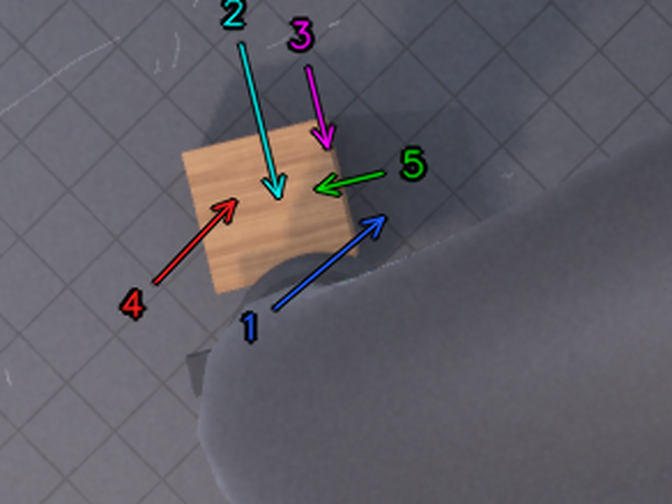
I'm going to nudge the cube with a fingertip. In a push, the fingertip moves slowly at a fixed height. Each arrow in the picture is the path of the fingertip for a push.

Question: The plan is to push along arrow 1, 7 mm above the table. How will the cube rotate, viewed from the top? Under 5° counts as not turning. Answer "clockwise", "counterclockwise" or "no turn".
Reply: counterclockwise
